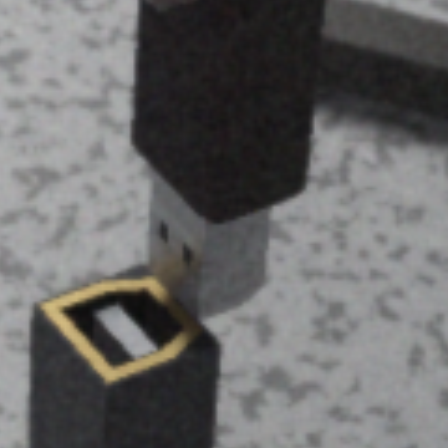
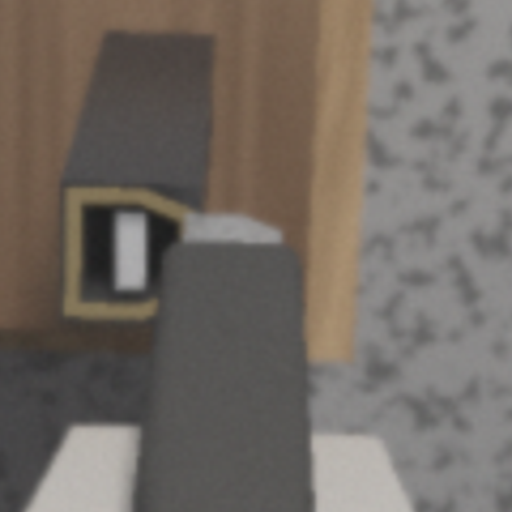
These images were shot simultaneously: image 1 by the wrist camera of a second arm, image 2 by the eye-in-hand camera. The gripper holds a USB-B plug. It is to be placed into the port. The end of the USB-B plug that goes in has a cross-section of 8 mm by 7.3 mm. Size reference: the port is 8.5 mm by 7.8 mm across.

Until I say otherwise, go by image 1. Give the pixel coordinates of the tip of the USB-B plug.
(209, 282)

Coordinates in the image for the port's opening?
(126, 323)

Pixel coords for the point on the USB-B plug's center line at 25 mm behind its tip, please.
(228, 35)

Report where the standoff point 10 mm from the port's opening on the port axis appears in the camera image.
(131, 229)

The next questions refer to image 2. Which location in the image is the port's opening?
(130, 254)

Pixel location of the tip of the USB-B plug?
(232, 262)

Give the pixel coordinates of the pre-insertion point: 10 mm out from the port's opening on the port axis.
(121, 304)

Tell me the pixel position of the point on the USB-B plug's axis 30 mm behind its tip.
(226, 438)

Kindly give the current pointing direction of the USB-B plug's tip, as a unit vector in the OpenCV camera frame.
[0.02, -0.28, 0.96]

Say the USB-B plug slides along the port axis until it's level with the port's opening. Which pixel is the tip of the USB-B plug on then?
(232, 257)

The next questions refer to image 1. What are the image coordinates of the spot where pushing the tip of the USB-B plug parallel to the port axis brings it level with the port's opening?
(208, 292)
